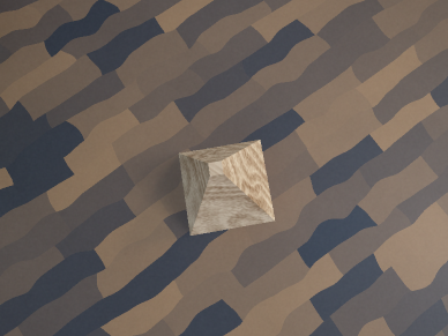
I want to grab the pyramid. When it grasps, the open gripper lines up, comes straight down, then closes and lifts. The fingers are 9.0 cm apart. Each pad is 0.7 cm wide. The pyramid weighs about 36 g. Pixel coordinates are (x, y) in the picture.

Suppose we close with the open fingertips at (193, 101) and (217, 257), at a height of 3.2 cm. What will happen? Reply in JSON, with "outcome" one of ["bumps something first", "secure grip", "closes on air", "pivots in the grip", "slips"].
{"outcome": "secure grip"}
